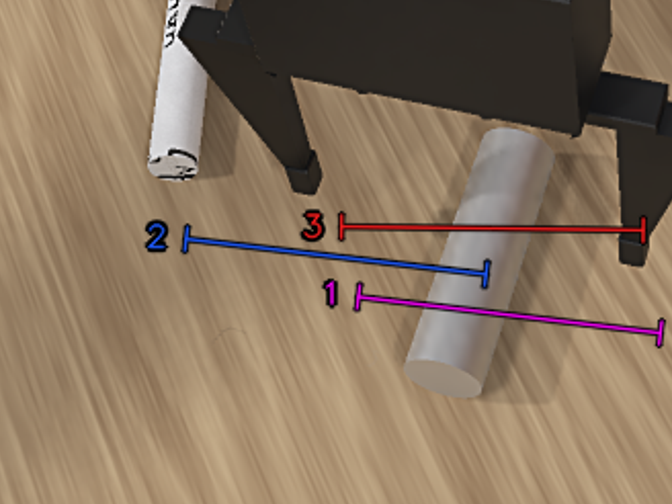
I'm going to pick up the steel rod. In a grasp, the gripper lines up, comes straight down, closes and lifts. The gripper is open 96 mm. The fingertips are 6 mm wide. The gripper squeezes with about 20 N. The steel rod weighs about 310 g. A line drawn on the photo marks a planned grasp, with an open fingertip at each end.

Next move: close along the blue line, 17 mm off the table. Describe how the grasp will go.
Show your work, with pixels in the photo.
Open fingertips: (186, 239) and (486, 274)
Way in: a finger hits the steel rod at (488, 255).
Answer: A finger hits the steel rod on the way in.
